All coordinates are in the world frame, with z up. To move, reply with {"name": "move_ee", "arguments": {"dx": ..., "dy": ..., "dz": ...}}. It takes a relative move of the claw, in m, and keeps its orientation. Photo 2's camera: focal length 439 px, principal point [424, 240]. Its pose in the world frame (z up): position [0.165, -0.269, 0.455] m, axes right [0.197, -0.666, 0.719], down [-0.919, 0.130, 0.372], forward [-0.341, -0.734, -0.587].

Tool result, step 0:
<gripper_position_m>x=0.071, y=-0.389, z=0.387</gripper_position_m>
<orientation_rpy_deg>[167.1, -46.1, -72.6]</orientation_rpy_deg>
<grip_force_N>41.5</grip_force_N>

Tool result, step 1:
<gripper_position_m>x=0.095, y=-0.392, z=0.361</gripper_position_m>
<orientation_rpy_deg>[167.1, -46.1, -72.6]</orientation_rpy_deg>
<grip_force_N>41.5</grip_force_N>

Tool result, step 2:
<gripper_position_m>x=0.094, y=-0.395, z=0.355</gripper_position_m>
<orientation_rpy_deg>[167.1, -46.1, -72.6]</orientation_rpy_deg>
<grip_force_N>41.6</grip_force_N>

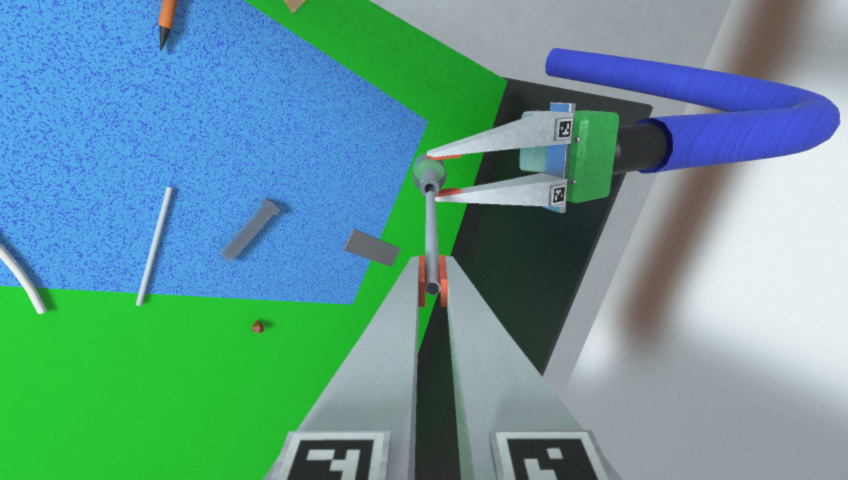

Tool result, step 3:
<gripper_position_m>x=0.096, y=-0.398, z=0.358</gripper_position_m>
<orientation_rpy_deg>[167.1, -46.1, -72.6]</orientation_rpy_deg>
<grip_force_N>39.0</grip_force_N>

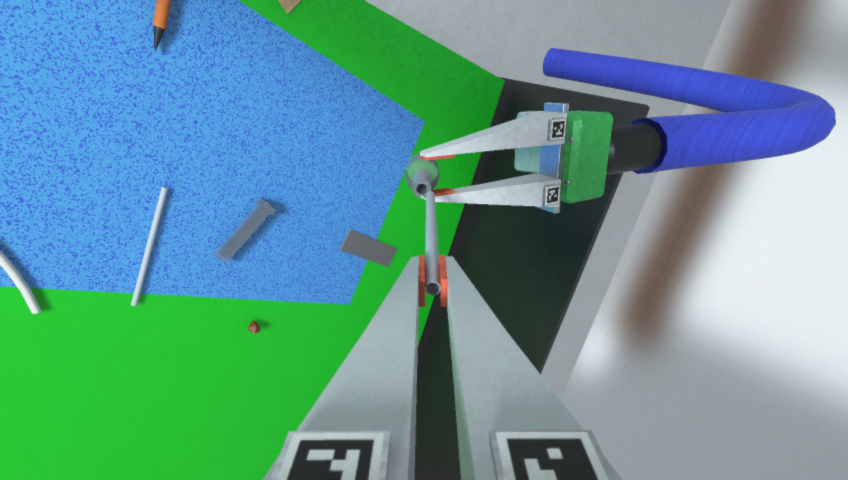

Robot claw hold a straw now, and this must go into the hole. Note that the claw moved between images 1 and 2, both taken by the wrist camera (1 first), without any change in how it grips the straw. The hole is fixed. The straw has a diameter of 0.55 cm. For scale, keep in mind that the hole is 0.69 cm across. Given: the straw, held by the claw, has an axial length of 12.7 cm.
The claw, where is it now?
x=0.096, y=-0.398, z=0.358
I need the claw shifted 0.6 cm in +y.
{"name": "move_ee", "arguments": {"dx": 0.000, "dy": 0.006, "dz": 0.000}}
